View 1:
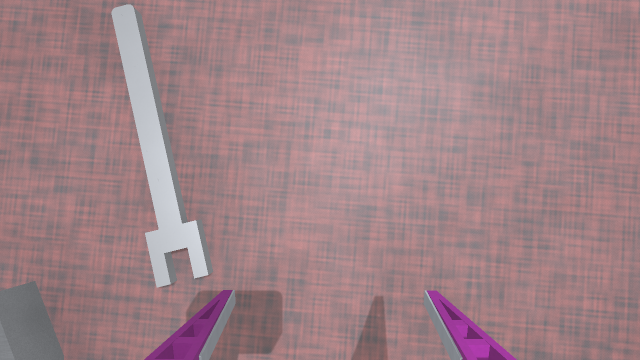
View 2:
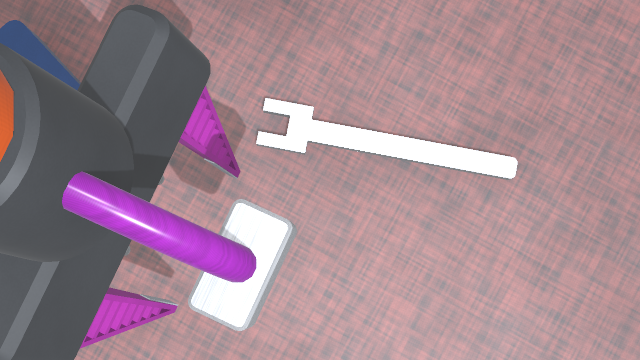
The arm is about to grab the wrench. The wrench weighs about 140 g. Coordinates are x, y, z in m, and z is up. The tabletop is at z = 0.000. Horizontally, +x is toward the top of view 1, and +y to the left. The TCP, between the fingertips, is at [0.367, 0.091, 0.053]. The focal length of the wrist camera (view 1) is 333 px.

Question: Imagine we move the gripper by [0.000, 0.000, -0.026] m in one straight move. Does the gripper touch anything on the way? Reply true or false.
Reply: false
